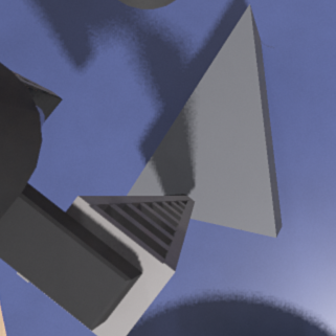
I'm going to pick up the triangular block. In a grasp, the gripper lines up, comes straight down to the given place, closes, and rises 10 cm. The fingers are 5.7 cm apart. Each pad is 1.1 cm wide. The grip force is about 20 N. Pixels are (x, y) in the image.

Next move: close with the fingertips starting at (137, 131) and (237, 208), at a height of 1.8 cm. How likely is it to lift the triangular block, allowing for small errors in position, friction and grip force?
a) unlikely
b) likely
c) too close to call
a
